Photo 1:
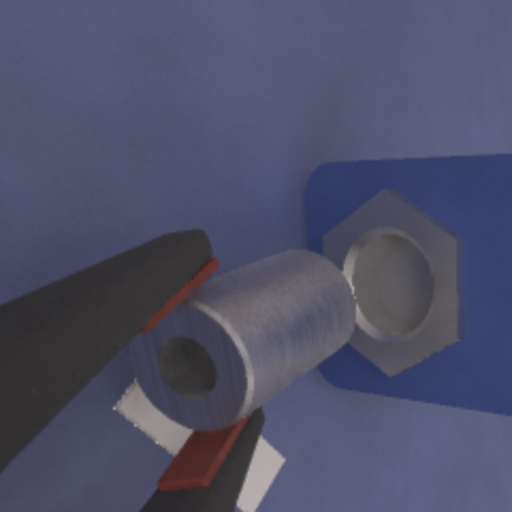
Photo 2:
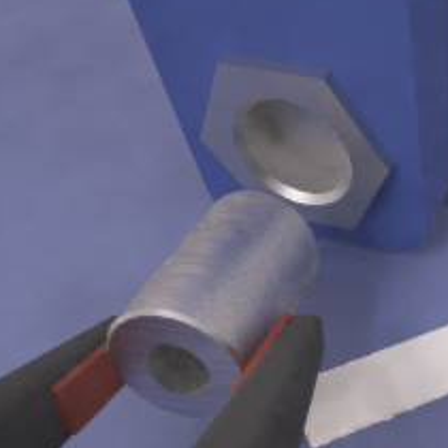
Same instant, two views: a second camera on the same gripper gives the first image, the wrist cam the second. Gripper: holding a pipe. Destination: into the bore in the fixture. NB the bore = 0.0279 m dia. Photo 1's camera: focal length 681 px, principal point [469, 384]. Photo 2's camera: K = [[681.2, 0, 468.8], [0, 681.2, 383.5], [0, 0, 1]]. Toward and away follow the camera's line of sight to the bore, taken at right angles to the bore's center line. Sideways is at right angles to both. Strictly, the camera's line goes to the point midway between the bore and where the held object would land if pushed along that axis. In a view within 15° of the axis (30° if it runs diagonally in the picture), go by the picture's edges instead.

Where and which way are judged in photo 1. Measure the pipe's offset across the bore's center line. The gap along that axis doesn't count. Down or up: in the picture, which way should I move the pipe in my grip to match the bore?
up

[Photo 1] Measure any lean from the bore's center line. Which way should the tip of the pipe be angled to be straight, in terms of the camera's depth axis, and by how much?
Toward the camera, 12°

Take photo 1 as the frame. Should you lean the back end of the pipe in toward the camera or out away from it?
away

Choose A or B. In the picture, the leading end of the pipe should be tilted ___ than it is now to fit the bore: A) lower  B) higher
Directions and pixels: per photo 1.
A

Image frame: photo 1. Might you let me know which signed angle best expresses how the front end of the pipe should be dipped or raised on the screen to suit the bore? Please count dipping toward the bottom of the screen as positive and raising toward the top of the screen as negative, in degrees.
+10°

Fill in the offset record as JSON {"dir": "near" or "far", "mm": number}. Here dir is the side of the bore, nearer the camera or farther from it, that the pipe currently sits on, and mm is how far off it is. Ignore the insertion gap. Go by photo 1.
{"dir": "far", "mm": 6}

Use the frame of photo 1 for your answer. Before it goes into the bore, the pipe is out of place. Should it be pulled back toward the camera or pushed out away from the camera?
Pulled back

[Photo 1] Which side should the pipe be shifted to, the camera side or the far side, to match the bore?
The camera side, 6 mm.
